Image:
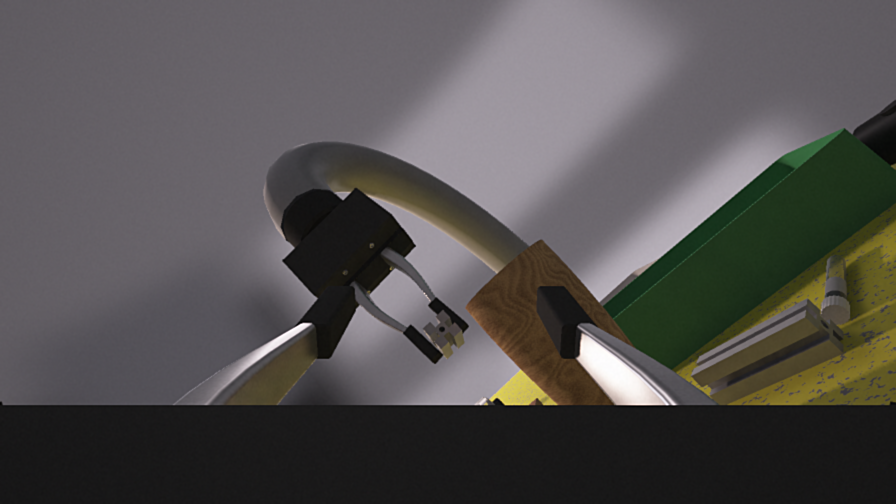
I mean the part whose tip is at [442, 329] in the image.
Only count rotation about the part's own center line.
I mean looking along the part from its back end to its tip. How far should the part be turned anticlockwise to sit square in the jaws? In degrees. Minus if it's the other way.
-5
